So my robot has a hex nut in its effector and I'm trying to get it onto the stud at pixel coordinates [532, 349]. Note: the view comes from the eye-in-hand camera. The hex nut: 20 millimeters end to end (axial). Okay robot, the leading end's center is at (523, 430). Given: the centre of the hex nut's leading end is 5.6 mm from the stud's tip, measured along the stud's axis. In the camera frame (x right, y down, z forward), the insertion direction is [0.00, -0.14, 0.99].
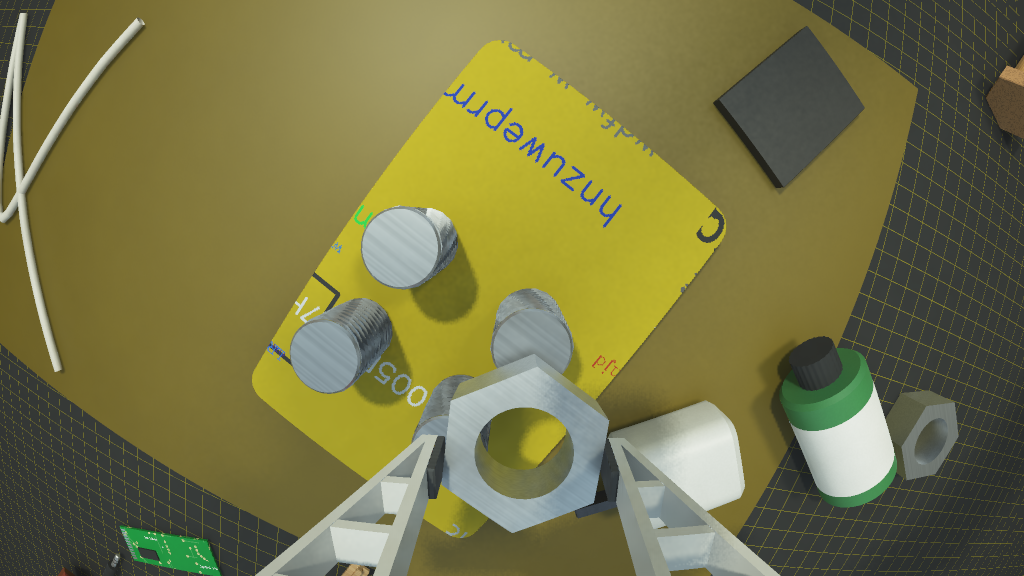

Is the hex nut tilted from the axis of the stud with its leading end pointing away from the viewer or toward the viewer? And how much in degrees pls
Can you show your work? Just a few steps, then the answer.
Leading end at (523, 430)
20 mm back along its center line: (524, 454)
If it were straight, that would be at (523, 462)
The difference has a component of 8.2 px toward the viewer
At about 3.58 px/mm, that's 8.2 / 3.58 = 2.3 mm
Its rear end leans asin(2.3 / 20) = 7° that way, so its leading end points away from the viewer
=> away, 7 deg
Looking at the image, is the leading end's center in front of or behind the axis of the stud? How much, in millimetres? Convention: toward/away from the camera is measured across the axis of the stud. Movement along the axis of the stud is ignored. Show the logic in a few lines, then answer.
Leading end at (523, 430), stud at (532, 349)
Gap along the axis ≈ 5.6 mm
Pushed straight on, it lands at (522, 422)
Its miss has a component of 72.6 px away from the viewer
Scale that way ≈ 3.29 px/mm
Offset = 72.6 / 3.29 = 22.1 mm
=> behind, 22.1 mm
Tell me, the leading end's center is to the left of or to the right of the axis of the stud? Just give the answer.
left
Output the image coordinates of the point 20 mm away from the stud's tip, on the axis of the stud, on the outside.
(534, 370)
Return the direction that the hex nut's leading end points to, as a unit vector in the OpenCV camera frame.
[0.00, -0.03, 1.00]
